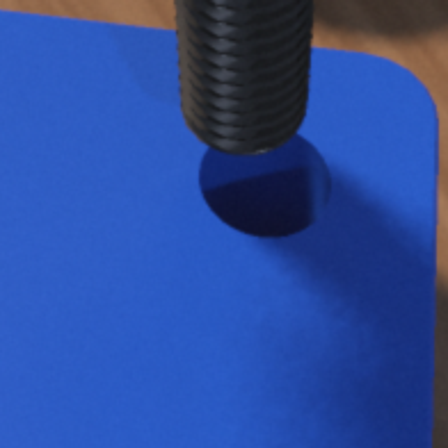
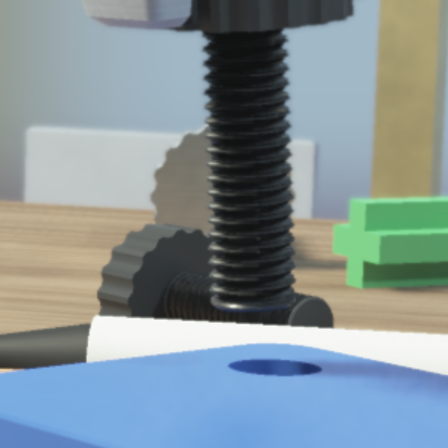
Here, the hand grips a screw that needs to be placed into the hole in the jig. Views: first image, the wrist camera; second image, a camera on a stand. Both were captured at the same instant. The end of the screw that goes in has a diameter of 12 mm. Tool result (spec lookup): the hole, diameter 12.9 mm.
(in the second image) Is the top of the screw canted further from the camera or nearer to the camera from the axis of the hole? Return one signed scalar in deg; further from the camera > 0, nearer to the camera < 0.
-5
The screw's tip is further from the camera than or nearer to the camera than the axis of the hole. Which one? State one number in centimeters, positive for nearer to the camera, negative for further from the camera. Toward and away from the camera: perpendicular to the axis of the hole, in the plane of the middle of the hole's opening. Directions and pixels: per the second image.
0.10
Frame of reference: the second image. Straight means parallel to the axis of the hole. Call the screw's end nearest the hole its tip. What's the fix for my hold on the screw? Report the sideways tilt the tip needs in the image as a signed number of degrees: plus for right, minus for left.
-4°
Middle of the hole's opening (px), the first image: (265, 180)
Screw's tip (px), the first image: (244, 105)
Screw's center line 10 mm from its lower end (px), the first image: (244, 33)
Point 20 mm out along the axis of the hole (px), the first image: (293, 43)
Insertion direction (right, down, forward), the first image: [-0.11, 0.32, 0.94]
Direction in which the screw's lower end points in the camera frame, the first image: [0.00, 0.32, 0.95]
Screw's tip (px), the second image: (253, 302)
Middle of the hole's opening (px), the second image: (275, 367)
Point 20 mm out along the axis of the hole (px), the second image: (280, 222)
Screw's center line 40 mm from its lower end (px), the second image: (244, 8)
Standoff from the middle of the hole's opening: 0.90 cm
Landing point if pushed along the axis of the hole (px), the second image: (251, 367)
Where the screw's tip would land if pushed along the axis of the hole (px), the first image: (234, 163)
